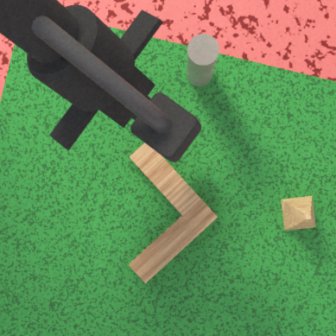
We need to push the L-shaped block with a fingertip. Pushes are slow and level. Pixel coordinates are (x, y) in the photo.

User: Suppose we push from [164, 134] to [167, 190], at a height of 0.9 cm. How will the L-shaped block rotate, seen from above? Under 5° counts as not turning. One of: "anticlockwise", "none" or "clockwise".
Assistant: anticlockwise
